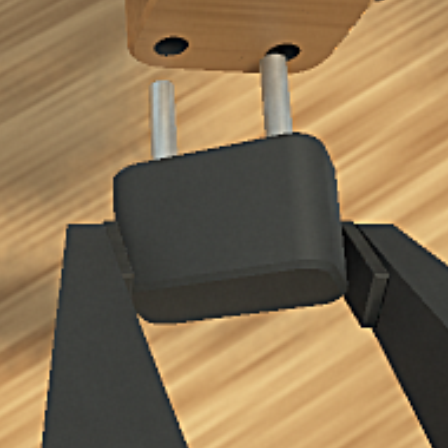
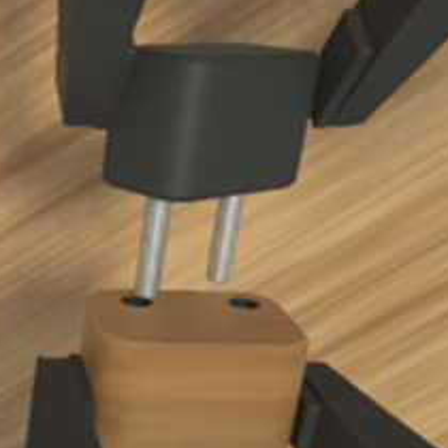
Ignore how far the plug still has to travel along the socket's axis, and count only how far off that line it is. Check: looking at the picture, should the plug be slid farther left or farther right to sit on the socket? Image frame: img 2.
Farther right

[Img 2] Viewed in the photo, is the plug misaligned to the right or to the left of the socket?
Left

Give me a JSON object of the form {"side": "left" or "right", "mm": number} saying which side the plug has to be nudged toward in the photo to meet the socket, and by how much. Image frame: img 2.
{"side": "right", "mm": 1.7}

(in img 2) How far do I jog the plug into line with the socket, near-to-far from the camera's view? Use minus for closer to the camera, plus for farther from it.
-5.6 mm

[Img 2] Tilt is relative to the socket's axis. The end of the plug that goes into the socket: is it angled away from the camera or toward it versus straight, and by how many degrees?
Toward the camera, 2°

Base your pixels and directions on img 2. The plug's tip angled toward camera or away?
toward

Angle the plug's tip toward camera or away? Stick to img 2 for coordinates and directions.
away
